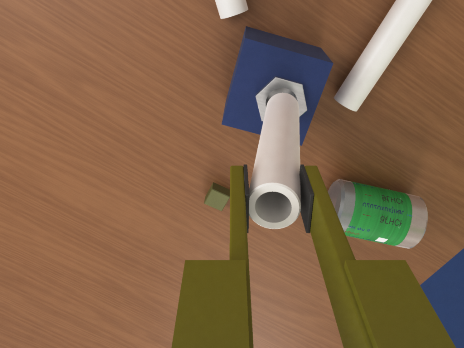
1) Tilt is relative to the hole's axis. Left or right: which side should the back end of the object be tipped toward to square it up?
Right

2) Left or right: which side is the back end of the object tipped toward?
Left

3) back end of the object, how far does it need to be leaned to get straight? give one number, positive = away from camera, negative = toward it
+2°

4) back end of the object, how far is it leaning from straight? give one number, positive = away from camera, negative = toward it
-2°
